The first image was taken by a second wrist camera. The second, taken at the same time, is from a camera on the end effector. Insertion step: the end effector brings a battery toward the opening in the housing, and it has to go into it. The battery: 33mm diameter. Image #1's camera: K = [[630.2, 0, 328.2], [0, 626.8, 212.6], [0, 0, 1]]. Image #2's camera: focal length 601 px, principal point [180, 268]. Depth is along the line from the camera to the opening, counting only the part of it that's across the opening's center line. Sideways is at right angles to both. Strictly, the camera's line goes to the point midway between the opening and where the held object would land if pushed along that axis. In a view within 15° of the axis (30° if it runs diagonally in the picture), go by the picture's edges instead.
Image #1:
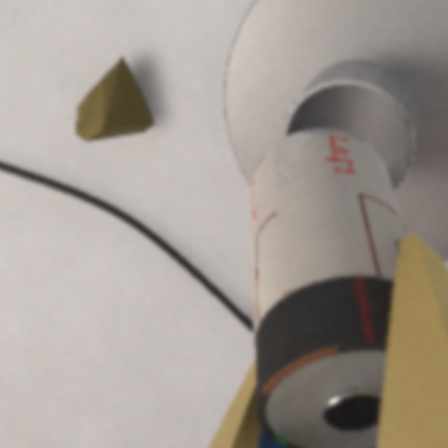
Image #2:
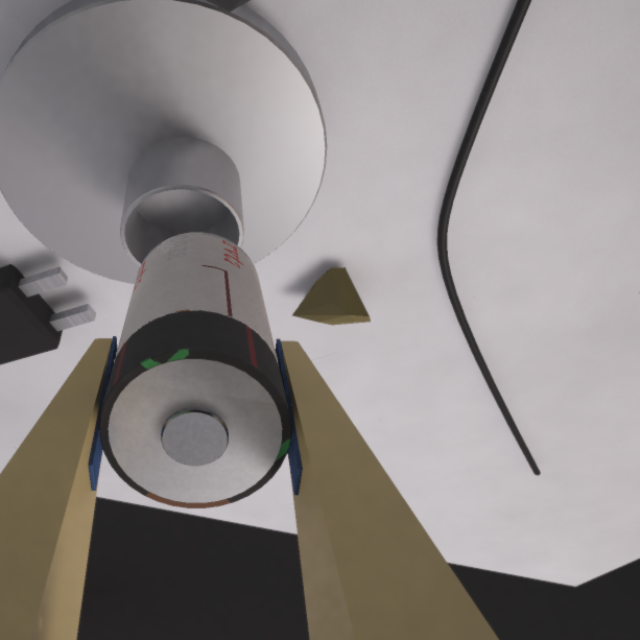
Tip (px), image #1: [319, 185]
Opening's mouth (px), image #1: [346, 145]
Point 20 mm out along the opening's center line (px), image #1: [335, 172]
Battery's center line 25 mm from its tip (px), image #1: [331, 257]
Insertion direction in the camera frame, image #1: [0.16, -0.42, 0.89]
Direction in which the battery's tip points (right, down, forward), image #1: [-0.11, -0.64, 0.76]
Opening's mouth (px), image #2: [181, 236]
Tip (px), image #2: [197, 290]
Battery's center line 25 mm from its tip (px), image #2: [196, 335]
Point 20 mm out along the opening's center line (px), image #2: [179, 284]
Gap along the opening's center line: 21.7 mm
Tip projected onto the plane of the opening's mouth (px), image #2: [197, 237]
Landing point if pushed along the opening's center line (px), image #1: [333, 155]
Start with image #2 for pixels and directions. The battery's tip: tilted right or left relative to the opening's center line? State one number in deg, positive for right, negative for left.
1
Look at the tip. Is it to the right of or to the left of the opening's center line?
Right
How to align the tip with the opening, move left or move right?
Left
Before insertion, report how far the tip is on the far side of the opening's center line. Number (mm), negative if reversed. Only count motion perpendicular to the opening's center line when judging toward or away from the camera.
0.3
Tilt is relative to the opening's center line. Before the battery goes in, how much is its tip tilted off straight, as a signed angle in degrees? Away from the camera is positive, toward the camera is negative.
+21°
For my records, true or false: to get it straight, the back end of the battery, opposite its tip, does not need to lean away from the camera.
False
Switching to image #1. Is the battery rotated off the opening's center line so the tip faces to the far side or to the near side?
Near side
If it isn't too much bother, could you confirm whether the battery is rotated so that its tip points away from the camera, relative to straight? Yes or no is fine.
No
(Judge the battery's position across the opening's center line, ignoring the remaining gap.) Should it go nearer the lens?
Yes
